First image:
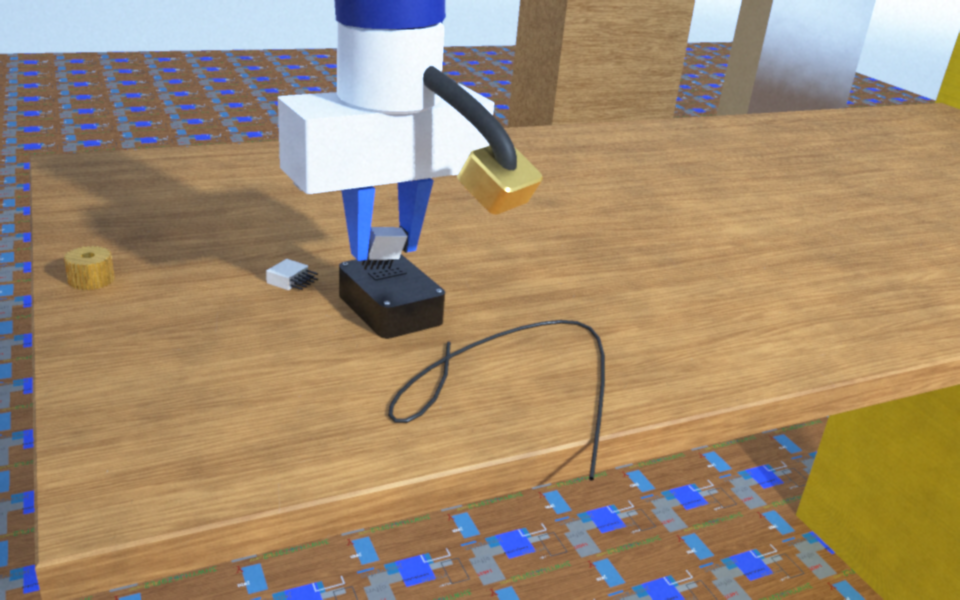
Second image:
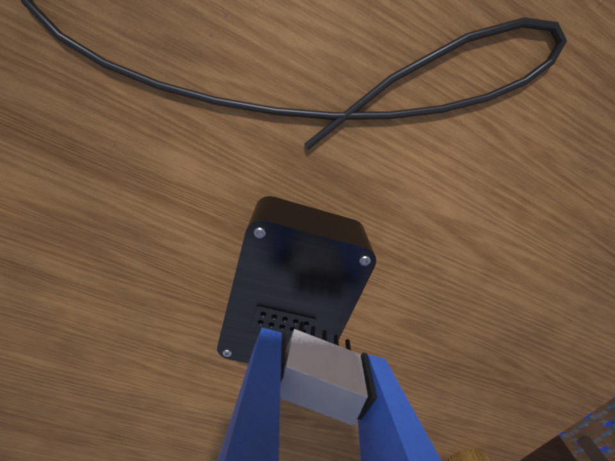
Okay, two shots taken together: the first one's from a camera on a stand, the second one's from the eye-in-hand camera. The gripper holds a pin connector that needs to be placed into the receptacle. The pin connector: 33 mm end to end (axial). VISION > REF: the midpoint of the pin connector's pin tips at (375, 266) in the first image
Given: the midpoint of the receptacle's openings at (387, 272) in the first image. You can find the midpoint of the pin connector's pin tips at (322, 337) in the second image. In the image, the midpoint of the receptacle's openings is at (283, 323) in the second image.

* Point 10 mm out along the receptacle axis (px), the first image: (388, 260)
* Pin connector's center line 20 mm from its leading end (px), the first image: (383, 245)
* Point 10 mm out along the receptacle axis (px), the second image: (282, 340)
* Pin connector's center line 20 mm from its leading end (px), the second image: (321, 368)
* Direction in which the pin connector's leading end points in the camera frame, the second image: [0.06, -0.16, 0.98]
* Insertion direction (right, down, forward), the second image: [-0.02, -0.44, 0.90]
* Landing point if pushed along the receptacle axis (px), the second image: (321, 316)
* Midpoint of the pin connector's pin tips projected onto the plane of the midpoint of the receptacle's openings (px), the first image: (375, 280)
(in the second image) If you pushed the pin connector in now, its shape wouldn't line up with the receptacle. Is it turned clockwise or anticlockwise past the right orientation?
It's turned clockwise past it.
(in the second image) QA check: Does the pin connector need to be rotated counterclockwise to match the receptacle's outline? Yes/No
Yes
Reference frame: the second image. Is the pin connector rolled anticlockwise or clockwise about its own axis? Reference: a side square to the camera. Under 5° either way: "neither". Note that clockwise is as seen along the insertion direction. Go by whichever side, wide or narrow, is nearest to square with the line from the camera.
Clockwise
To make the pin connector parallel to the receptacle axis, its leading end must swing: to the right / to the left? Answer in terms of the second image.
Left
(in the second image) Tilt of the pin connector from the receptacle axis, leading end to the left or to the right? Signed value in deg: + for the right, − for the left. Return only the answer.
5
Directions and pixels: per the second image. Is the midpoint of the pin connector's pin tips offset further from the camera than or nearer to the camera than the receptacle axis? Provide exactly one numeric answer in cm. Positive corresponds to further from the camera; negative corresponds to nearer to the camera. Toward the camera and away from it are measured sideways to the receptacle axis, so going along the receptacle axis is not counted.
-0.41
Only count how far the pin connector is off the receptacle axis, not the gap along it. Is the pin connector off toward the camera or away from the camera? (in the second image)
toward the camera
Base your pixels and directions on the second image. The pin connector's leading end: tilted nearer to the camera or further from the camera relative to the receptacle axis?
Further
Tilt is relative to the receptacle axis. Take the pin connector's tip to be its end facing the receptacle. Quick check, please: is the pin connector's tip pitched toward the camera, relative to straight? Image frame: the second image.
No
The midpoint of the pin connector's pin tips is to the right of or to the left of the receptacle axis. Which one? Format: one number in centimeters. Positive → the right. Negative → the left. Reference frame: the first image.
-0.91
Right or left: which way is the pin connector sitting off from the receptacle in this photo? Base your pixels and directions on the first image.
left
